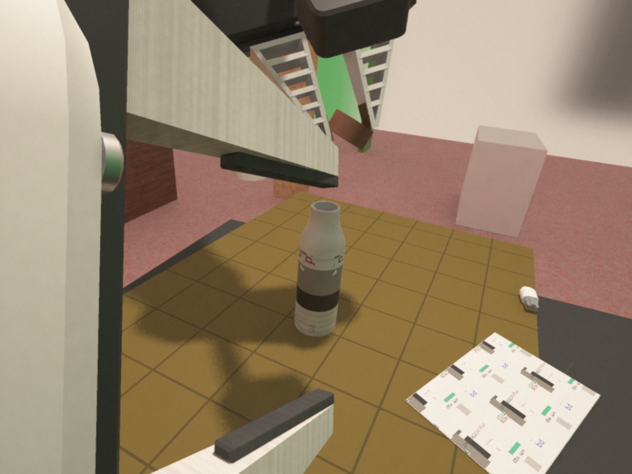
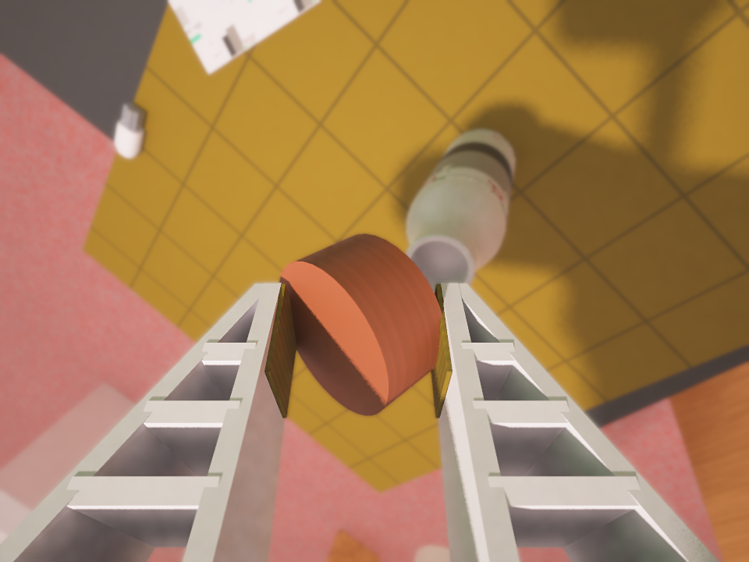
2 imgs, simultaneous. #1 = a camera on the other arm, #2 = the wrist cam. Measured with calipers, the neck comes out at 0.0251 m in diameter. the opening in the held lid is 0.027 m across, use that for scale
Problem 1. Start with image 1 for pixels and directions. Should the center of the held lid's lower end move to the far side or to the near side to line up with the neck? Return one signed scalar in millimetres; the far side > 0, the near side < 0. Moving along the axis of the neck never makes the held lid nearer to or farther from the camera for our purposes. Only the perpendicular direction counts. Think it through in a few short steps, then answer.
Image 1: leading end at (344, 138), neck at (325, 206)
Image 2: leading end at (384, 306), neck at (438, 267)
Let g be the gap along the axis, d the offset away from image 1's camera, and s the offset to the right in image 1
s ≈ 8.8 mm
In image 1 it looks 48.4 mm out along the axis: 0.93 g + 0.38 d - 0.01 s = 48.4
In image 2 it looks 10.9 mm out along the axis: 0.52 g + 0.85 d - 0.06 s = 10.9
Solving: g = 62.2 mm, d = -24.6 mm
So: 24.6
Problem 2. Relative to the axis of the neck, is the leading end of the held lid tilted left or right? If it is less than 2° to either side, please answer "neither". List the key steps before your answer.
Leading end at (344, 138)
10 mm back along its center line: (351, 126)
If it were straight, that would be at (345, 124)
The difference has a component of 6.3 px right
At about 1.43 px/mm, that's 6.3 / 1.43 = 4.4 mm
Its tail end leans asin(4.4 / 10) = 26° that way, so its leading end points left
So: Left
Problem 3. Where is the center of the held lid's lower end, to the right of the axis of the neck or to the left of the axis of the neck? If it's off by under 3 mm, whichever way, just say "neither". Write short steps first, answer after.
Leading end at (344, 138), neck at (325, 206)
Gap along the axis ≈ 62.1 mm
Pushed straight on, it lands at (335, 219)
Its miss has a component of 10.9 px right
Scale that way ≈ 1.24 px/mm
Offset = 10.9 / 1.24 = 8.8 mm
So: Right
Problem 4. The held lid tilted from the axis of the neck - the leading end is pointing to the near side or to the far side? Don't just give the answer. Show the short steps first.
If it were straight, the held lid would be seen about 78° from end-on
It's seen about 89° from end-on
Its tail end leans 89 - 78 = 11° to the far side, so its leading end points to the near side
So: Near side
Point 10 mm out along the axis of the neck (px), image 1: (326, 195)
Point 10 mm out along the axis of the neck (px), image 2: (432, 282)
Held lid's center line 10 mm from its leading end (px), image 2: (346, 329)
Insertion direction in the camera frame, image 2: [0.31, -0.51, 0.80]
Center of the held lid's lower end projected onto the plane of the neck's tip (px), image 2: (442, 196)
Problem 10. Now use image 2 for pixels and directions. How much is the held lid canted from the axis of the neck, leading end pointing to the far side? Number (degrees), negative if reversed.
-10
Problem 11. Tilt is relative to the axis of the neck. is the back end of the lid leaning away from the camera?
yes
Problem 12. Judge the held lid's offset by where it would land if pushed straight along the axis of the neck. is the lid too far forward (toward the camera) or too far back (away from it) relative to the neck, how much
too far forward, 24.6 mm
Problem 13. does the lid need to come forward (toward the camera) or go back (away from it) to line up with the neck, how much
back, 24.6 mm
